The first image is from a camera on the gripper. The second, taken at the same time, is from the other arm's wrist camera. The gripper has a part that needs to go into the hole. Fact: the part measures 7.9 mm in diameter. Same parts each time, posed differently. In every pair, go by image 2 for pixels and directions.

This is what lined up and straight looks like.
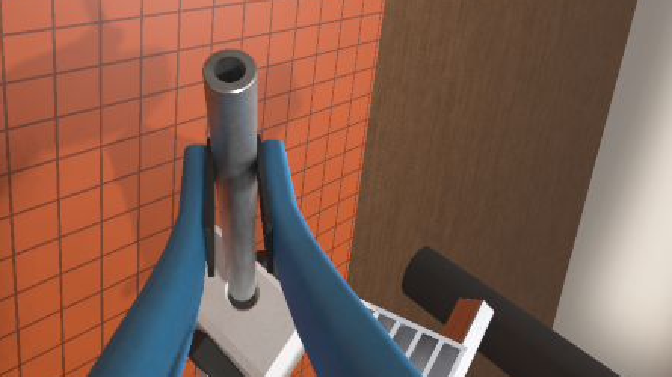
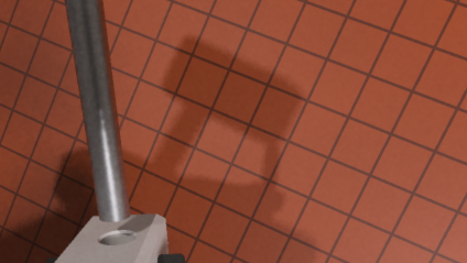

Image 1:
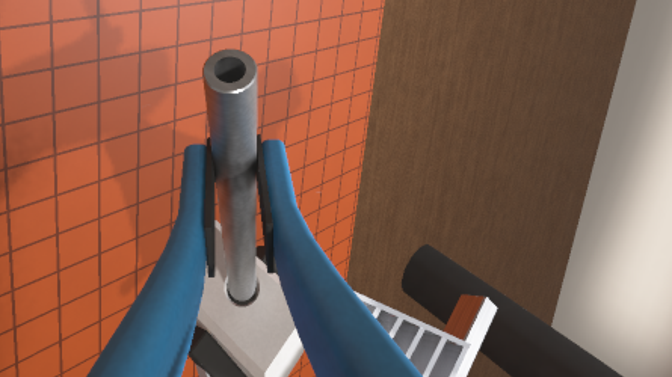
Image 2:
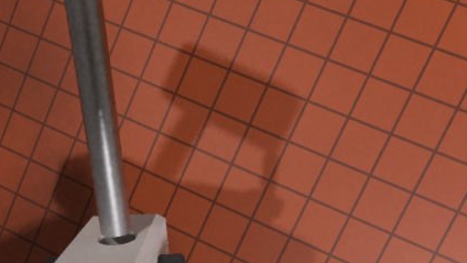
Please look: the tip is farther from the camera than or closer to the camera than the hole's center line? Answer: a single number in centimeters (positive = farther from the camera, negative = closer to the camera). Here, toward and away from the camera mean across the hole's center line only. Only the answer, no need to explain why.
-0.01
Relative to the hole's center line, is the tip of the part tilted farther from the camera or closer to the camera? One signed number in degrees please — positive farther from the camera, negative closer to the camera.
0
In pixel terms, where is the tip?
(116, 231)
